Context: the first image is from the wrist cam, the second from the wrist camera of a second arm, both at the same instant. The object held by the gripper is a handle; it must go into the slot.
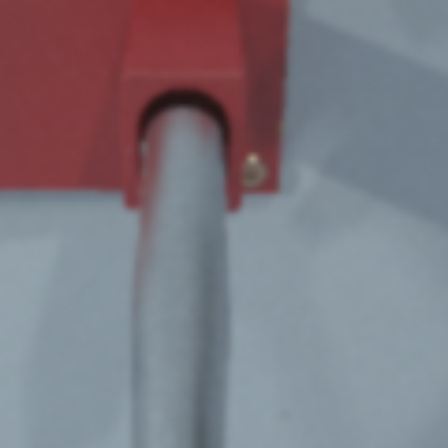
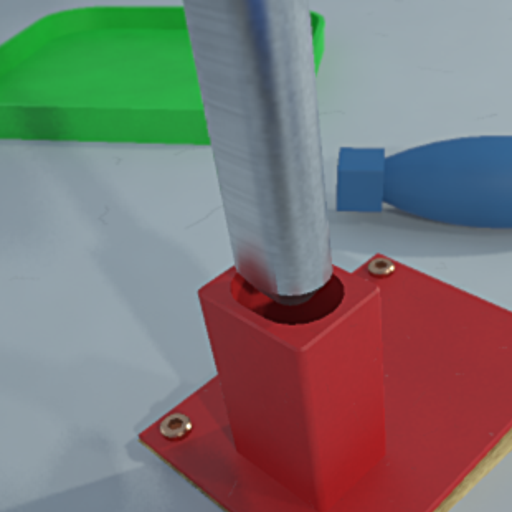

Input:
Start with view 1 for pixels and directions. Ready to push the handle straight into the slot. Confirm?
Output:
Yes. It's lined up and straight, so guide it straight in.
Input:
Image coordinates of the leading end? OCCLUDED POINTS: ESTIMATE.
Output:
[183, 146]
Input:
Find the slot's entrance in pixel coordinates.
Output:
[183, 145]
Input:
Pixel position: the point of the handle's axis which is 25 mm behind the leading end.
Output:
[181, 237]
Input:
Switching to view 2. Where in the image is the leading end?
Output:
[286, 287]
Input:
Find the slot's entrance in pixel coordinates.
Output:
[286, 288]
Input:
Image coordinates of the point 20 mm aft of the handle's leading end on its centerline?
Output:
[268, 165]
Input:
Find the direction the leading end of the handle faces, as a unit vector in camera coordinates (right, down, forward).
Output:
[0.12, 0.73, 0.67]
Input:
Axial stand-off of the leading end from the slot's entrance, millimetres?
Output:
0 mm
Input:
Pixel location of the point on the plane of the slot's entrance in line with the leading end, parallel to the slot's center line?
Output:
[286, 288]
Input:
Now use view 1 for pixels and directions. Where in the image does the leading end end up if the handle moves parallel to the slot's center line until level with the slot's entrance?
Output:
[183, 145]
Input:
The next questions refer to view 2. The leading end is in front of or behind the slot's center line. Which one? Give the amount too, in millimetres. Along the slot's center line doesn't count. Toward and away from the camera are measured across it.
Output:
0 mm
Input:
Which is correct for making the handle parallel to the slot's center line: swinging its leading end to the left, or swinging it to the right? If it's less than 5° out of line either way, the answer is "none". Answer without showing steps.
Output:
none
